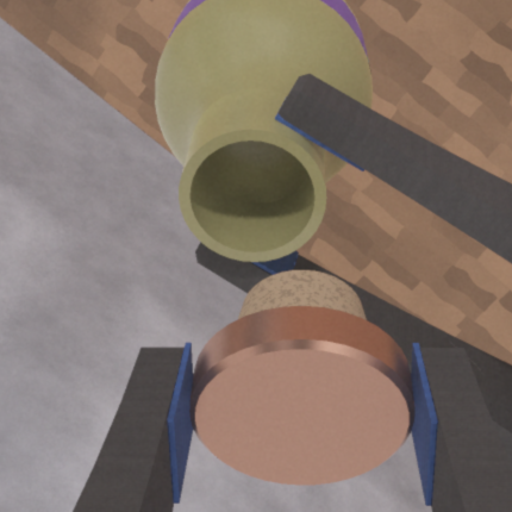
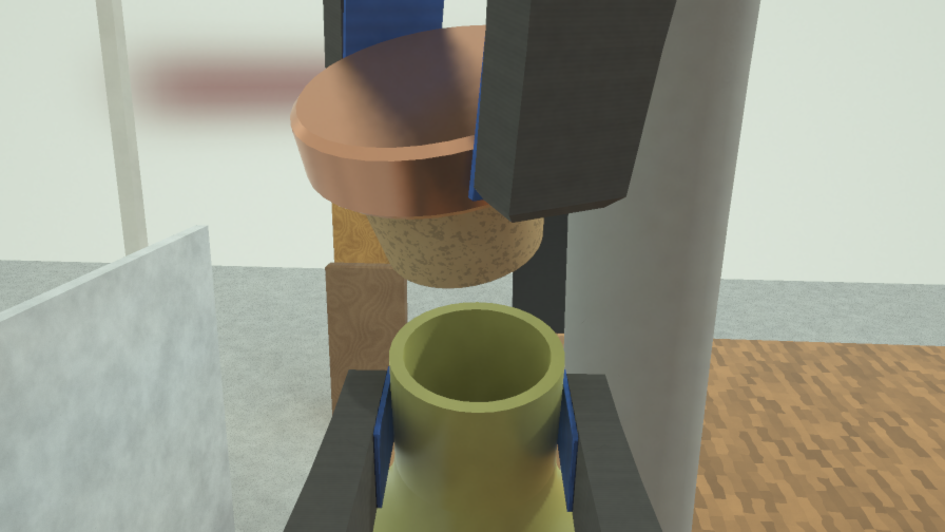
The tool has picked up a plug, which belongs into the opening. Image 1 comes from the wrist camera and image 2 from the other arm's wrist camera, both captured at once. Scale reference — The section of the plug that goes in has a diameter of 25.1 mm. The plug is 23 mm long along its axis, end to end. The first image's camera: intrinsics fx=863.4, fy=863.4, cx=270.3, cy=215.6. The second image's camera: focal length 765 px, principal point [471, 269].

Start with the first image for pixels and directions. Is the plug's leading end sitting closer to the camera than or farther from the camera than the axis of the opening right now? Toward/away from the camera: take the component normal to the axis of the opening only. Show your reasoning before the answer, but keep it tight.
The first image: leading end at [302, 315], opening at [252, 198]
The second image: leading end at [464, 238], opening at [477, 352]
Let g be the gap along the axis, d the offset away from the first image's camera, and s the offset to the right in the first image
s ≈ 10.5 mm
In the first image it looks 19.5 mm out along the axis: 0.45 g + 0.89 d - 0.06 s = 19.5
In the second image it looks 15.3 mm out along the axis: 0.78 g - 0.28 d - 0.56 s = 15.3
Solving: g = 29.9 mm, d = 7.5 mm
So: Farther

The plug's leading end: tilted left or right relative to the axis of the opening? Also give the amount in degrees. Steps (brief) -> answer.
Leading end at [302, 315]
20 mm back along its center line: [301, 405]
If it were straight, that would be at [302, 388]
The difference has a component of 1.0 px right
At about 6.37 px/mm, that's 1.0 / 6.37 = 0.2 mm
Its back end leans asin(0.2 / 20) = 1° that way, so its leading end points left
So: 1° left

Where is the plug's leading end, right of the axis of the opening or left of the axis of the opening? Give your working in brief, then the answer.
Leading end at [302, 315], opening at [252, 198]
Gap along the axis ≈ 29.7 mm
Pushed straight in, it lands at [302, 233]
Its miss has a component of 51.5 px right
Scale that way ≈ 4.89 px/mm
Offset = 51.5 / 4.89 = 10.5 mm
So: Right

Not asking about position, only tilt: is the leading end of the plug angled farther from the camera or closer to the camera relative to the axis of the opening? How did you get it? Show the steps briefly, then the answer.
If it were straight, the plug would be seen about 35° from end-on
It's seen about 45° from end-on
Its back end leans 45 - 35 = 10° farther from the camera, so its leading end points closer to the camera
So: Closer

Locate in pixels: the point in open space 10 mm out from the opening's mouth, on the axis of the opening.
[249, 221]

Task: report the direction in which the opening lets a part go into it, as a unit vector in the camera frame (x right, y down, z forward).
[0.03, -0.47, 0.88]

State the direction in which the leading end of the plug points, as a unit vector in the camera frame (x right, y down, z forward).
[0.03, -0.62, 0.78]

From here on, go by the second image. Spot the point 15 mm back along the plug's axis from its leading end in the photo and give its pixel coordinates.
[445, 141]

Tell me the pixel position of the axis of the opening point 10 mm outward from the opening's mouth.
[477, 304]

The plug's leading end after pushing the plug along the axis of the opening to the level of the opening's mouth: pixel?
[463, 402]

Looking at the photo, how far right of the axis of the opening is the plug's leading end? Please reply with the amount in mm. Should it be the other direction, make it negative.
-2.1

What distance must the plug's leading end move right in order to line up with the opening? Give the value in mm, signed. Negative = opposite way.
+2.1

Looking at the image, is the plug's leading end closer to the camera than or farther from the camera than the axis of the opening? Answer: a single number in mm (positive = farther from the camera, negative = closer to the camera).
-12.7
